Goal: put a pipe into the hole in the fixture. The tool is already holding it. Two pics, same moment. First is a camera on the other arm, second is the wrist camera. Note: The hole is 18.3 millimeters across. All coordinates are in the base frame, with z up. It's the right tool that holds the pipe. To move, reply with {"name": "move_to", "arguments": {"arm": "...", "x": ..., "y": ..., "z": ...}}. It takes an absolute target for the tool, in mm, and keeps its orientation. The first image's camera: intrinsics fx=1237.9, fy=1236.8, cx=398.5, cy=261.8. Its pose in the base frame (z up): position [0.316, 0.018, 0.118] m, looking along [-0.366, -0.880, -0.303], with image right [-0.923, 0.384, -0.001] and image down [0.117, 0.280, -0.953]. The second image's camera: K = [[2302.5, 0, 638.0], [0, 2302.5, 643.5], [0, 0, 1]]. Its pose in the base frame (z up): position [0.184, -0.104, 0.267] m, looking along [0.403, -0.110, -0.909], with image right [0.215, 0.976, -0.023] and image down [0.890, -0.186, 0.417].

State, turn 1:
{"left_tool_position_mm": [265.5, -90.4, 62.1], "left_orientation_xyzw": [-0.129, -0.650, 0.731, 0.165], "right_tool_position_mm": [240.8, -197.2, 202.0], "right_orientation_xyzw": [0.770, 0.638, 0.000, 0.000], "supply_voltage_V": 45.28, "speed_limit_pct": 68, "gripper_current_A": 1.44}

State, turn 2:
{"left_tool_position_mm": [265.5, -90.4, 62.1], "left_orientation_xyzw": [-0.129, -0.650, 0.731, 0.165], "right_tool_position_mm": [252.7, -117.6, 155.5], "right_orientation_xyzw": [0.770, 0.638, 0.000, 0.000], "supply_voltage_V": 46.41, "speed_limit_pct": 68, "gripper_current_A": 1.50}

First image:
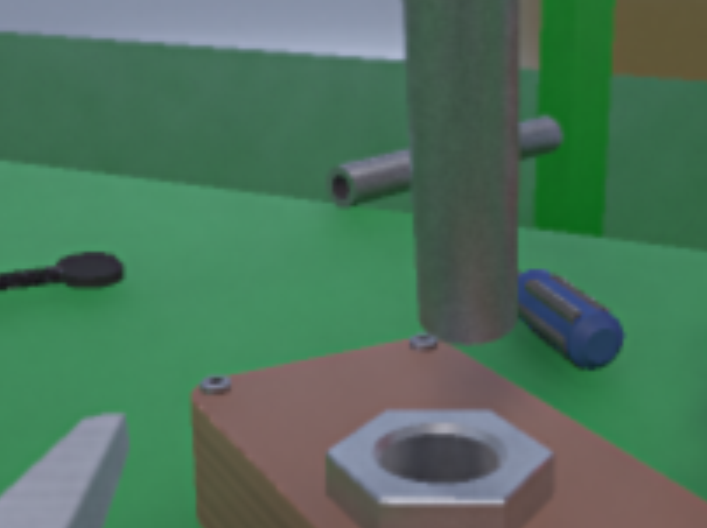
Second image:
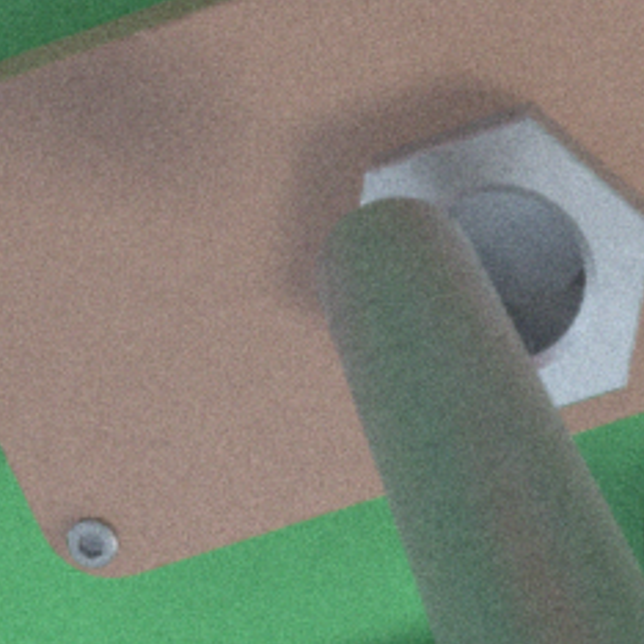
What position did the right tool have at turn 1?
[240.8, -197.2, 202.0]

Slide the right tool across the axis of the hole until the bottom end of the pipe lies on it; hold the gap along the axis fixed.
{"name": "move_to", "arguments": {"arm": "right", "x": 260.4, "y": -110.9, "z": 155.5}}

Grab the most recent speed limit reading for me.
68%
